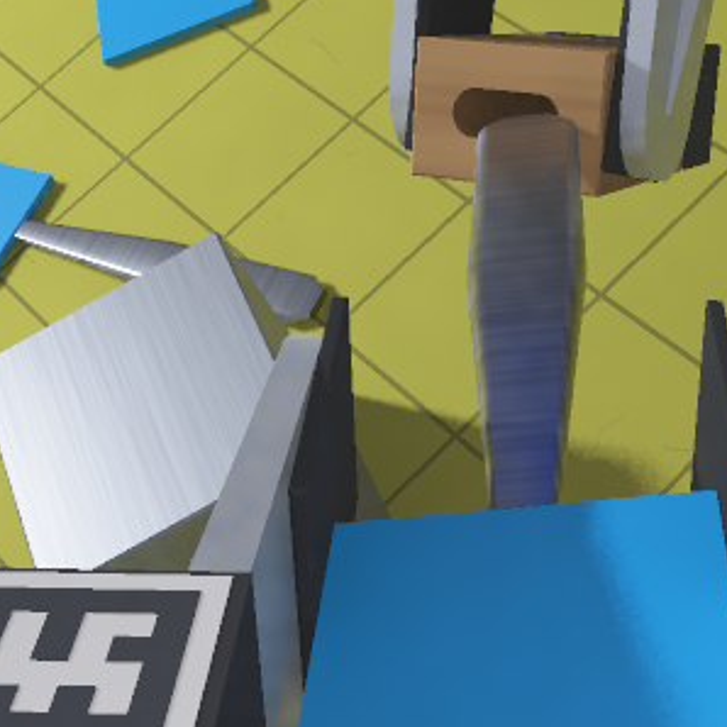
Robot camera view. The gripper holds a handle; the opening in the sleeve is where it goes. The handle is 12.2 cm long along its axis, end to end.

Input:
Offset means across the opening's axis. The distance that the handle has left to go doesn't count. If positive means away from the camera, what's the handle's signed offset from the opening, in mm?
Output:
-3.6 mm

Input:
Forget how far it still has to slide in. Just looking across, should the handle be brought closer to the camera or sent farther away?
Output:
farther away

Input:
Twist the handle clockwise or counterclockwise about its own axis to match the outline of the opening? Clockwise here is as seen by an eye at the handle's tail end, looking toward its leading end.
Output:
clockwise

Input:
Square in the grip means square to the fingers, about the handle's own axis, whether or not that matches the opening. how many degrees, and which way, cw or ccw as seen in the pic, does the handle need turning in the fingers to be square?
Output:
7° cw

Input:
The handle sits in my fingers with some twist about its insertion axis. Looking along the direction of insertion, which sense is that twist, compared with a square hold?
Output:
Counterclockwise

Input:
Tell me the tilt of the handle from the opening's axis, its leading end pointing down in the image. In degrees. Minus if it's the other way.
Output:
-21

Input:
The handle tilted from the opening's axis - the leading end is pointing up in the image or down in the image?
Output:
up

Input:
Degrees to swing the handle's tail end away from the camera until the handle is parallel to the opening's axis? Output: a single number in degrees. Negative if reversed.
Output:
19
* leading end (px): (527, 124)
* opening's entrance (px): (505, 116)
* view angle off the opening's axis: 23°
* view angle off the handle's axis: 22°
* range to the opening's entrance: 20.4 cm
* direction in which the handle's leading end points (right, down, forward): [0.04, -0.53, 0.85]
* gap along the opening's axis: 2.0 mm
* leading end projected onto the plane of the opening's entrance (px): (533, 123)
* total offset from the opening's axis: 3.9 mm
